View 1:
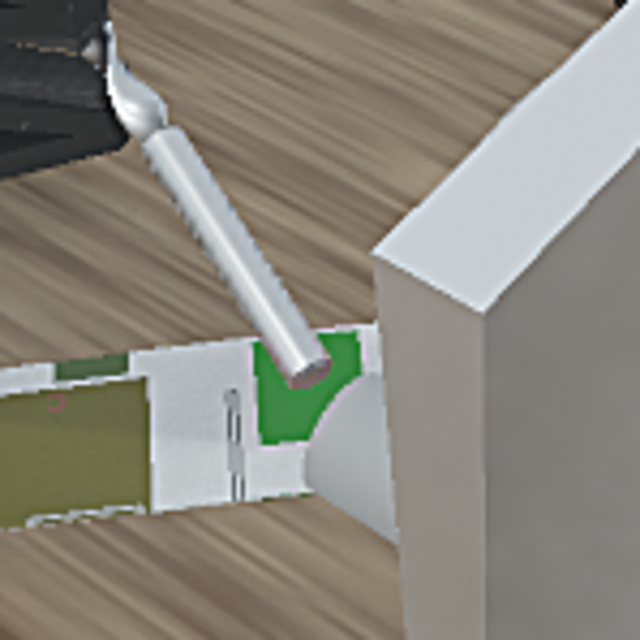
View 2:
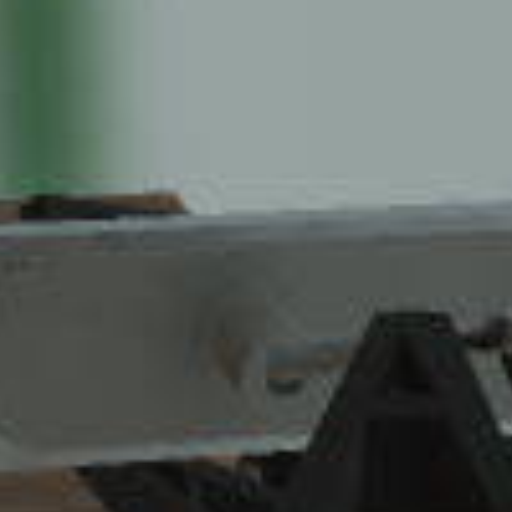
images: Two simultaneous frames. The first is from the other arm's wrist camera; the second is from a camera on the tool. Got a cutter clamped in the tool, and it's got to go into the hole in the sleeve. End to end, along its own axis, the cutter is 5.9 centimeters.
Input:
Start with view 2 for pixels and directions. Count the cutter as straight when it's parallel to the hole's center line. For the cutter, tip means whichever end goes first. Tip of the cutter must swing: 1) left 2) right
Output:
2
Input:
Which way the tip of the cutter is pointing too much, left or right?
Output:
It points too much to the left.
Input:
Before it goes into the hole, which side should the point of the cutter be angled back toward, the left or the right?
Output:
It should be angled back toward the right.
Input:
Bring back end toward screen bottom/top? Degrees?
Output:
Toward screen bottom, 20°
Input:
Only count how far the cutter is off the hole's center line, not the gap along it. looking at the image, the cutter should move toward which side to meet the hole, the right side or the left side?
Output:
the right side
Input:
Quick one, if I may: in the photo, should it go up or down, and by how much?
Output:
Down, 4.0 mm
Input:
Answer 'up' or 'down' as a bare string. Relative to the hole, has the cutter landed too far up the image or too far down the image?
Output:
up
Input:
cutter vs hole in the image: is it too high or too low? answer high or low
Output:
high
